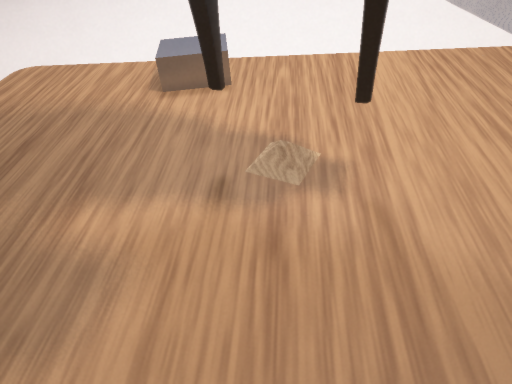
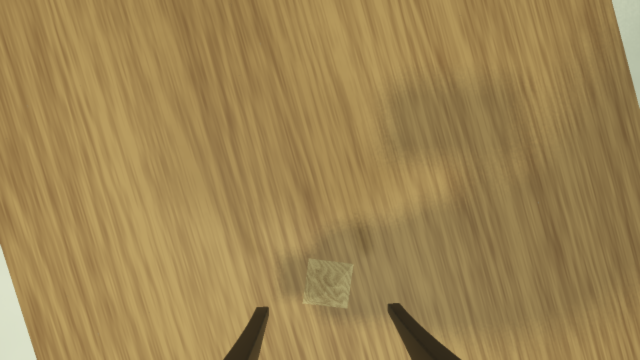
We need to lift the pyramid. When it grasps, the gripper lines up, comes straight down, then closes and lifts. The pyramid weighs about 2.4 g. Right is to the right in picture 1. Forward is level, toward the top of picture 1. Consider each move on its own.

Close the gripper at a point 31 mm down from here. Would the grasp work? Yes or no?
No

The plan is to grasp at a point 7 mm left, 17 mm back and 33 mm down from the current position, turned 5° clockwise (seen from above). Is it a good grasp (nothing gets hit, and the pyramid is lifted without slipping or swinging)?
No

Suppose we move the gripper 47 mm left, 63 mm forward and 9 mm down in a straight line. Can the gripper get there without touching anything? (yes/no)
yes
